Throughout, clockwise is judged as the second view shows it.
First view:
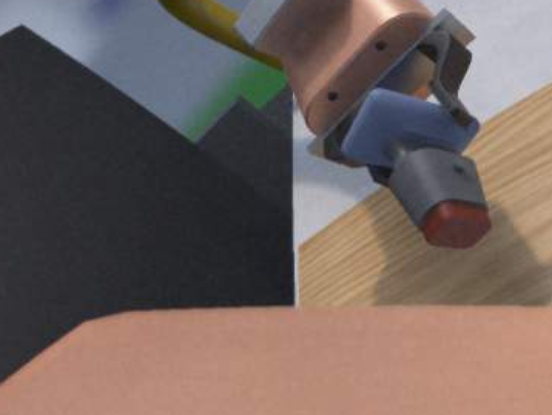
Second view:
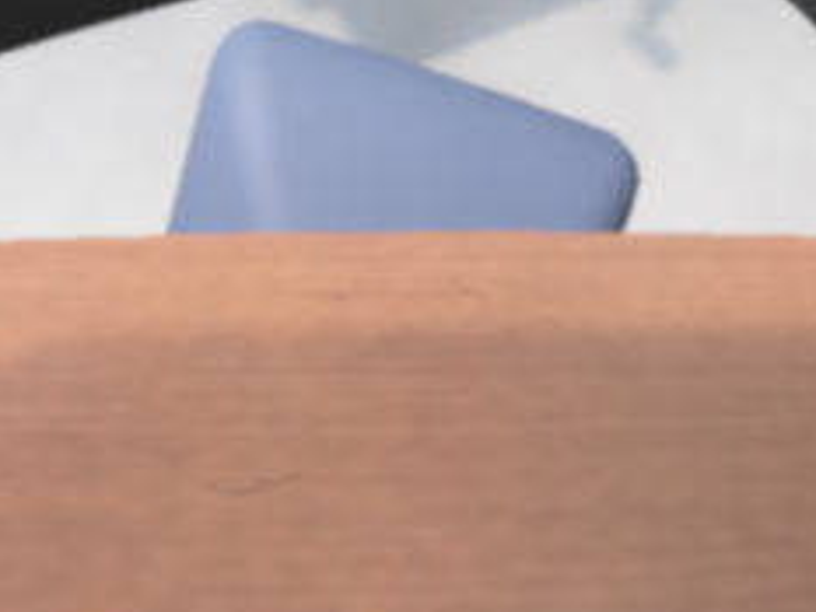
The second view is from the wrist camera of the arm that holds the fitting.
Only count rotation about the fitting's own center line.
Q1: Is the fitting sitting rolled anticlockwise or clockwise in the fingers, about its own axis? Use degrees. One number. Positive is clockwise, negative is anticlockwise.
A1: +18
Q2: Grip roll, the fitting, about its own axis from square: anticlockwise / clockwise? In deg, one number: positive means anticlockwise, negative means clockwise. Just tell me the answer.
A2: -18
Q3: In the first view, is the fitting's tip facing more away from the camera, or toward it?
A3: toward
